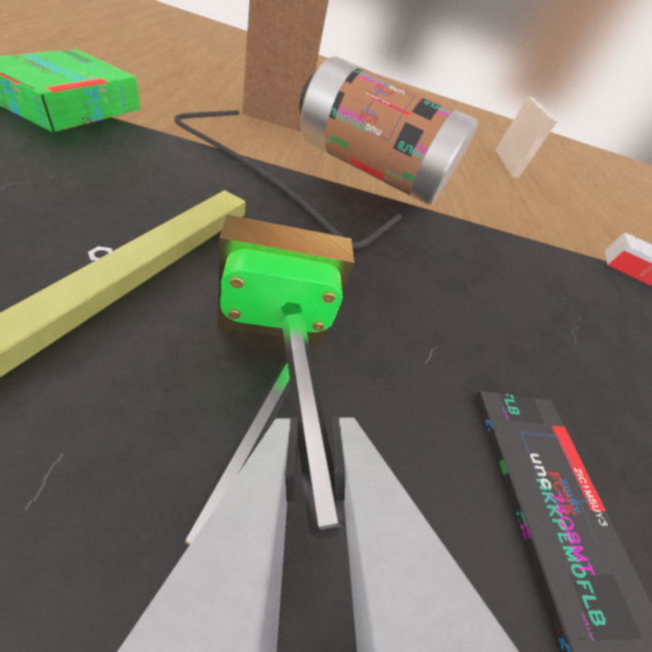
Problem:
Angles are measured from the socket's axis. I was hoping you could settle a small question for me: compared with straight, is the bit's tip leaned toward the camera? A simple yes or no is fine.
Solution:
No

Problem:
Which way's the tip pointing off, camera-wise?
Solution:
Away from the camera.

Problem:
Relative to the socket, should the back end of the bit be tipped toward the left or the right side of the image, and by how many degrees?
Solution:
Toward the left side, 8 degrees

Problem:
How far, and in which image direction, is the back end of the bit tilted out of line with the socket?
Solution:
8° to the right

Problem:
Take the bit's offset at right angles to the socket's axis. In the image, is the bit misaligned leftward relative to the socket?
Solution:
No

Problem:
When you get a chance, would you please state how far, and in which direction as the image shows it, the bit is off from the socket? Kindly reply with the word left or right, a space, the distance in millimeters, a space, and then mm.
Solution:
right 1 mm

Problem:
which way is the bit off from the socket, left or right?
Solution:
right

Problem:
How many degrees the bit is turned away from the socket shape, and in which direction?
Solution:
13° counterclockwise

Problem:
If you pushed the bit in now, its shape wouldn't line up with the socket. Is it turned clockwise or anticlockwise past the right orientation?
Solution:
It's turned anticlockwise past it.
